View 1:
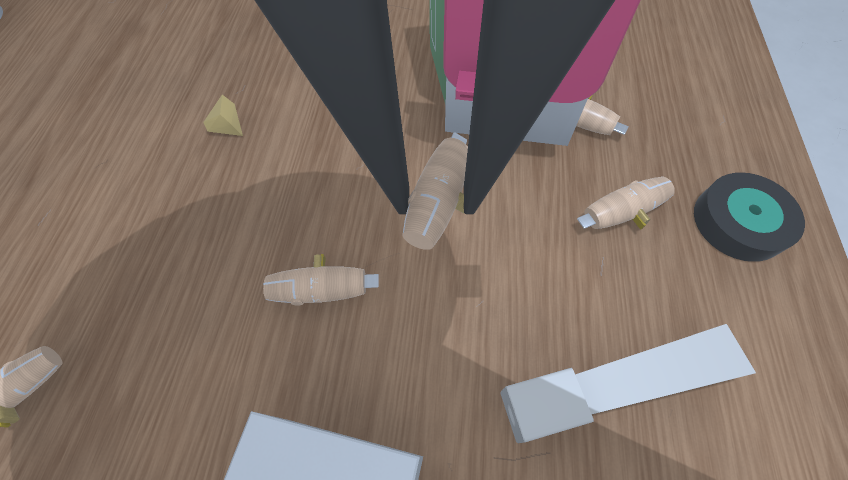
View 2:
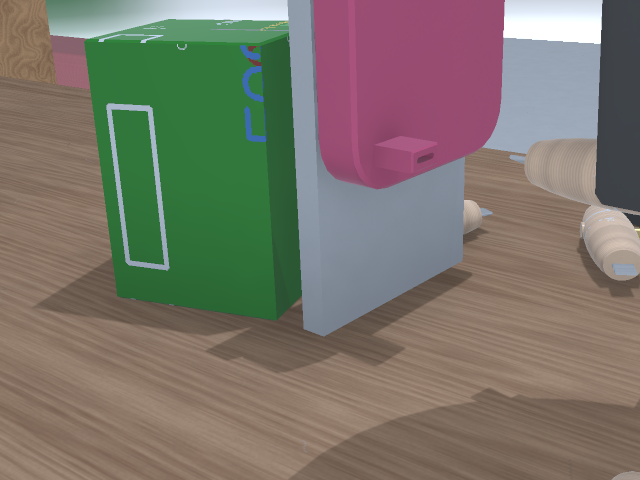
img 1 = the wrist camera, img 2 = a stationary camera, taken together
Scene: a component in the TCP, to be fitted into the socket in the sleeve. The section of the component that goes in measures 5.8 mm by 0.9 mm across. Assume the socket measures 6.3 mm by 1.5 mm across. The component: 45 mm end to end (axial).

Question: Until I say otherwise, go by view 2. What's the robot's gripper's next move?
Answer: Tilt the component's rear end 10° farther from the camera, pivoting on its leading end. Roll it 24° counterclockwise, as seen from its rear end. Shift the component 3.2 mm down in the image and 1.2 mm farther from the camera. Then push it straight in.
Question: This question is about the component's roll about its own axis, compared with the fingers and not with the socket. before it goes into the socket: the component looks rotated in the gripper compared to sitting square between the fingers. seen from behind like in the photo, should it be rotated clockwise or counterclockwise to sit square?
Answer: counterclockwise
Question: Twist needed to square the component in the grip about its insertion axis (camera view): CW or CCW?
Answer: CCW
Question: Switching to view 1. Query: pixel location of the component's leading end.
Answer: (460, 136)
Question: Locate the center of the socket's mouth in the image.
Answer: (467, 96)
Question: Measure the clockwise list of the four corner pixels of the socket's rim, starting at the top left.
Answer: (460, 94), (476, 95), (475, 98), (459, 97)
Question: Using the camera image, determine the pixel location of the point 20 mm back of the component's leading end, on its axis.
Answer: (443, 178)
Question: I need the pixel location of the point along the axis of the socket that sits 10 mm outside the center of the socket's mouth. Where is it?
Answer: (464, 115)
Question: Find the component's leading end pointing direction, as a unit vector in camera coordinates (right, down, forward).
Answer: [0.32, -0.82, 0.48]
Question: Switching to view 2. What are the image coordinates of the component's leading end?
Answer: (517, 159)
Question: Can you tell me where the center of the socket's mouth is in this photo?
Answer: (425, 158)
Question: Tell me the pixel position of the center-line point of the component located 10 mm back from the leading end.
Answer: (558, 165)
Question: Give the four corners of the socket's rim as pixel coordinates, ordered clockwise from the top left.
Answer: (417, 158), (433, 151), (433, 158), (417, 164)
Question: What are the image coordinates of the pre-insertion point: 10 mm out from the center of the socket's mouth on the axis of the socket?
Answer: (463, 165)
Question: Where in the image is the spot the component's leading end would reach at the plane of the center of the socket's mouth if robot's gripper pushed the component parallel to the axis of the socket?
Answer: (425, 143)
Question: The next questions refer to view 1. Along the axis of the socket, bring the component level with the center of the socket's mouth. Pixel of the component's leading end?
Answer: (468, 89)
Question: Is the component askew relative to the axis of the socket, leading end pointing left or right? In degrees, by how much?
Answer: 9° right
